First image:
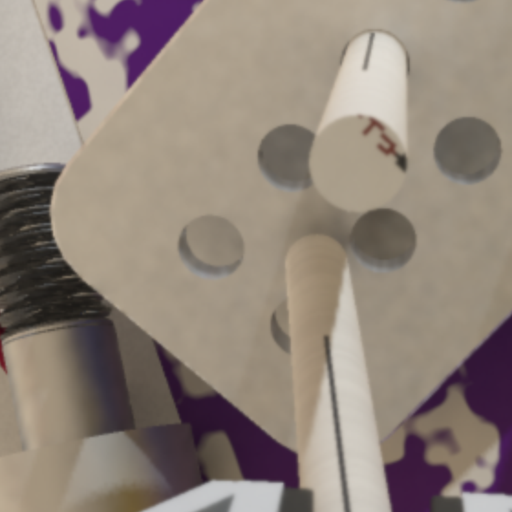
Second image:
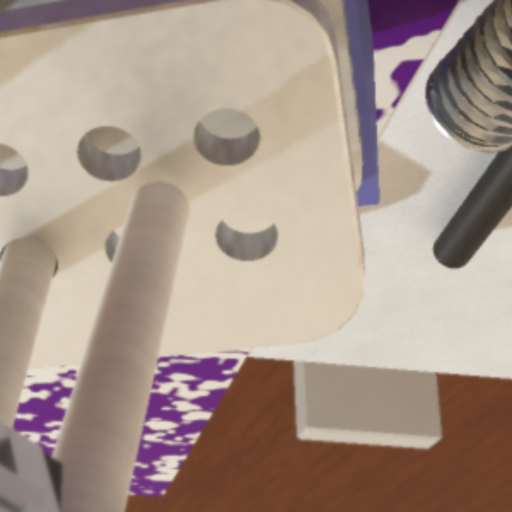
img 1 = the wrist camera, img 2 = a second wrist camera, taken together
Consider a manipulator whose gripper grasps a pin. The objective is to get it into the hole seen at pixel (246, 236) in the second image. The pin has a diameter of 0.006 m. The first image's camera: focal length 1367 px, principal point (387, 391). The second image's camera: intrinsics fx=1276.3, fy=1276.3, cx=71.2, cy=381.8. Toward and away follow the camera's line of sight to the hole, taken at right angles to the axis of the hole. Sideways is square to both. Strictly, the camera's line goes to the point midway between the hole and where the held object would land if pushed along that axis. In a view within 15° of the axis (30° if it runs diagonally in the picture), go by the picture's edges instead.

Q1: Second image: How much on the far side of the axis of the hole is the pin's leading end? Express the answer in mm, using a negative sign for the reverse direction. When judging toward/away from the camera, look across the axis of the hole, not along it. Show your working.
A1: The second image: tip at (160, 208), hole at (246, 236)
The first image: tip at (316, 263), hole at (211, 247)
Let g be the gap along the axis, d the offset away from the second image's camera, and s the offset to the right in the second image
s ≈ -9.2 mm
In the second image it looks -2.1 mm out along the axis: 0.59 g + 0.81 d + 0.05 s = -2.1
In the first image it looks 9.5 mm across the axis (right is positive): -0.87 d - 0.49 s = 9.5
Solving: g = 5.1 mm, d = -5.7 mm
=> -5.7

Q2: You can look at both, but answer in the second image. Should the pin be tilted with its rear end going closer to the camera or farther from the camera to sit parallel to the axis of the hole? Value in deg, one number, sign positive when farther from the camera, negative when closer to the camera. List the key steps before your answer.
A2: If it were straight, the pin would be seen about 35° from end-on
It's seen about 26° from end-on
Its rear end leans 35 - 26 = 9° closer to the camera, so its tip points farther from the camera
=> 9

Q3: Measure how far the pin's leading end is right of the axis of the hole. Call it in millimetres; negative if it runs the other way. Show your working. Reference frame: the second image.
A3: Tip at (160, 208), hole at (246, 236)
Gap along the axis ≈ 5.1 mm
Pushed straight in, it lands at (165, 180)
Its miss has a component of 88.2 px left
Scale that way ≈ 9.63 px/mm
Offset = 88.2 / 9.63 = 9.2 mm
=> -9.2

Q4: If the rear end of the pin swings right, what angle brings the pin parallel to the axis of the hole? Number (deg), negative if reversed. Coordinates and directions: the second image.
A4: 2
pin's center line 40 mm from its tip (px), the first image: (341, 476)
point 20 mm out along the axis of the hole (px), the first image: (180, 305)
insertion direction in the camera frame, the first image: [0.01, -0.35, 0.94]
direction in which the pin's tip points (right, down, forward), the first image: [-0.09, -0.46, 0.89]
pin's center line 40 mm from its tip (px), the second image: (98, 441)
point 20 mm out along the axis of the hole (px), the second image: (235, 361)
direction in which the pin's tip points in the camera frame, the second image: [0.17, -0.55, 0.82]
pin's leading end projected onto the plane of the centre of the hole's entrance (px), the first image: (319, 250)
